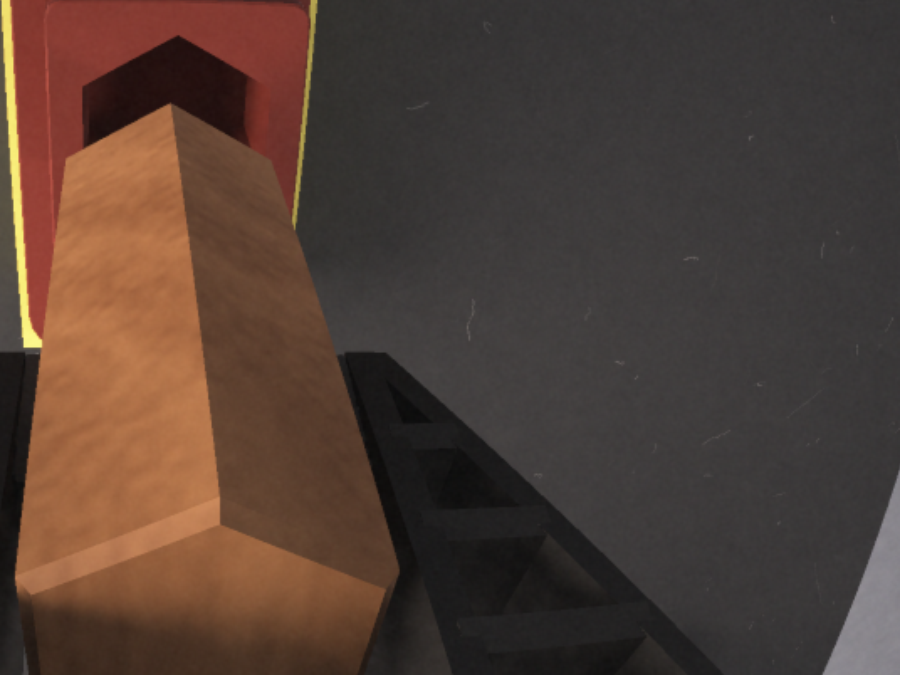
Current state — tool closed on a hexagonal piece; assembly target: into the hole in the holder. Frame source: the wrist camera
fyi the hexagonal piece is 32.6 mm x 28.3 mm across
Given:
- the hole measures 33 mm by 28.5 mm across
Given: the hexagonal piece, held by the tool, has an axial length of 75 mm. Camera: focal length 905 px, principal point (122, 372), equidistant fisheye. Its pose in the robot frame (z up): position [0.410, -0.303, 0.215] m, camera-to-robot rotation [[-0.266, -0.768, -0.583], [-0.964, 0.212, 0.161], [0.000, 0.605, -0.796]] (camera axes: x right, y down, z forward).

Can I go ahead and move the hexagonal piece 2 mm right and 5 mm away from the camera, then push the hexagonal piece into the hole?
Not yet. That move goes the wrong way. Move the hexagonal piece 2 mm right and 5 mm toward the camera. Then guide it straight in.
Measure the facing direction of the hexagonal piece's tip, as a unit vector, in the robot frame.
[0.00, 0.00, -1.00]
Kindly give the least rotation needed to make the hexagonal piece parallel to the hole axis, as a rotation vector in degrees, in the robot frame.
[0, 0, 0]
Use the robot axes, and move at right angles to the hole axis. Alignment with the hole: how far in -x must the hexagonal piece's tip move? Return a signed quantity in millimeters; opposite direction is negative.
-4
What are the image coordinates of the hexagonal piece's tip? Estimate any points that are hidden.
(167, 207)
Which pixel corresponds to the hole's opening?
(175, 136)
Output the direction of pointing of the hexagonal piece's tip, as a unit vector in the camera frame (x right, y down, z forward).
[0.00, -0.60, 0.80]
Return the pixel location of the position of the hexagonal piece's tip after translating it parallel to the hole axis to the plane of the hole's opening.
(163, 165)
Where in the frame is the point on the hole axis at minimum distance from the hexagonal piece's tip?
(180, 175)
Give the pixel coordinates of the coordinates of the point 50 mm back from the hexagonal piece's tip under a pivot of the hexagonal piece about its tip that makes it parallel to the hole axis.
(188, 440)
